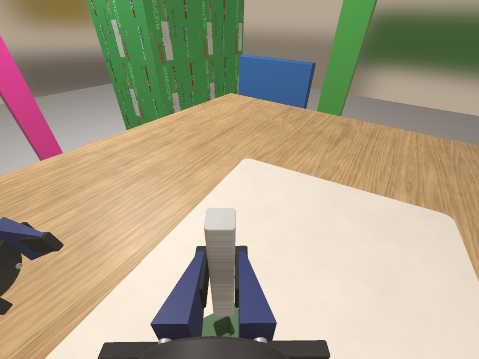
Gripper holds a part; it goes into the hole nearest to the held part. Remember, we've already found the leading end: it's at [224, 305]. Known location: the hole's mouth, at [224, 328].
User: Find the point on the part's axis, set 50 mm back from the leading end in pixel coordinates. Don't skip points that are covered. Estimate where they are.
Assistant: [222, 269]
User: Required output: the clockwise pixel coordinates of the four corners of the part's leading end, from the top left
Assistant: [214, 295], [234, 295], [233, 316], [213, 316]
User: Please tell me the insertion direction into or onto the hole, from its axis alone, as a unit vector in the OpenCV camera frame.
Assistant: [-0.02, 0.80, 0.60]
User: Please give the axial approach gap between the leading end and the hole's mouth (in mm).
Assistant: 41.7 mm
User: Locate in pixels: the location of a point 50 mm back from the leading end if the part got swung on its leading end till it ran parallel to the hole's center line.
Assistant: [222, 269]
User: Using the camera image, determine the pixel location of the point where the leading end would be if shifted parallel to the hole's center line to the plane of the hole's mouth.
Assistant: [224, 326]
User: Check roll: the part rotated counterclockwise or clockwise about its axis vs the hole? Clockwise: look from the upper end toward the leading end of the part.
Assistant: clockwise
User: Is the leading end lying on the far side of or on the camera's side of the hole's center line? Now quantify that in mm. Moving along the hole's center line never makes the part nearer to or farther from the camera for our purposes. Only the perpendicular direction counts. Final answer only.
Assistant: far side, 0.9 mm
